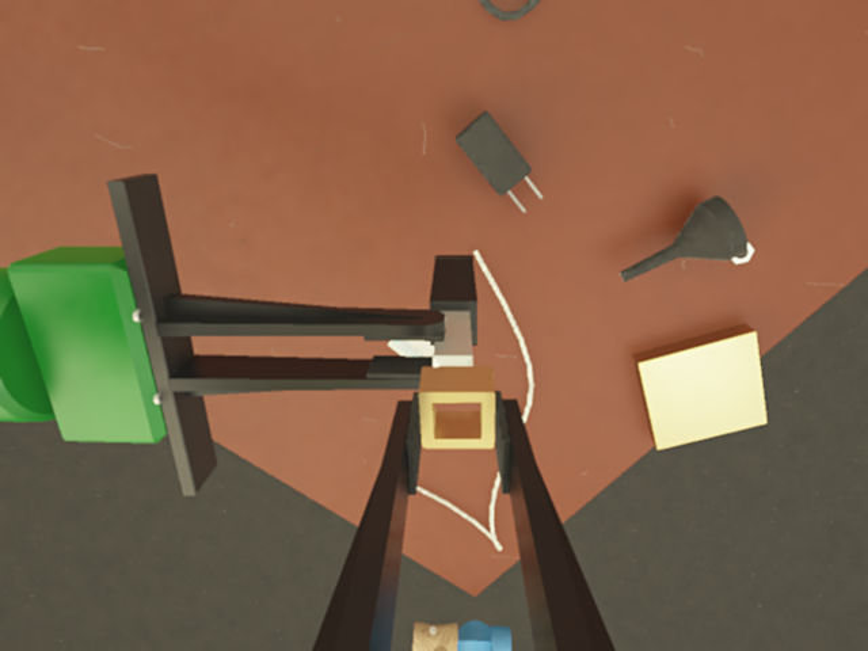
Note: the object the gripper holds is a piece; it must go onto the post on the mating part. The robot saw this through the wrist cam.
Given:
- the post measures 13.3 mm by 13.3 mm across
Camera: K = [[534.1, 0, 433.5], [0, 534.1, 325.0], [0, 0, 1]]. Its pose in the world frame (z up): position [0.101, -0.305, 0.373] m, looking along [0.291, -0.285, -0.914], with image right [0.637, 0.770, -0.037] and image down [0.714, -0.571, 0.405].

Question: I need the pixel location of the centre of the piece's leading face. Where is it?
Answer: (457, 393)

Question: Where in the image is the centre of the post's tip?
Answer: (453, 376)

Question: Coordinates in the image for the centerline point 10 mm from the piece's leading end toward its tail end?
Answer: (457, 414)

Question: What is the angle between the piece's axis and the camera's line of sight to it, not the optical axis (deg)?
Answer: 39

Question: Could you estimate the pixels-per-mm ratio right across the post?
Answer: 3.0

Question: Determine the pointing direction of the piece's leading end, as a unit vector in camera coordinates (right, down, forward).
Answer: [0.05, -0.53, 0.85]

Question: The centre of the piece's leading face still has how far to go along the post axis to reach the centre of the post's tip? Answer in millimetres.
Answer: 11.7 mm

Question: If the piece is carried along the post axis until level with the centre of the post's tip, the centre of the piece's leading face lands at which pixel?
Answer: (457, 376)

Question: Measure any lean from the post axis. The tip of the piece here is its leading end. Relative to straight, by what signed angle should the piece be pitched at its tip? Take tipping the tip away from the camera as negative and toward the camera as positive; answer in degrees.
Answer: -10°

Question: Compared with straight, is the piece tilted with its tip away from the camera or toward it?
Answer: It's tilted with its tip toward the camera.

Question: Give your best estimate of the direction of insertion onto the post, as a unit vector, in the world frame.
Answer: [0.02, -0.02, -1.00]

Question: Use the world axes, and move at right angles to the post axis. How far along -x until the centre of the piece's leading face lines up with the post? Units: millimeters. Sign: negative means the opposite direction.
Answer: 1.0

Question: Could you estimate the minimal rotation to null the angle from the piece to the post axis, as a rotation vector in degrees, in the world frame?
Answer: [-7, -7, 0]
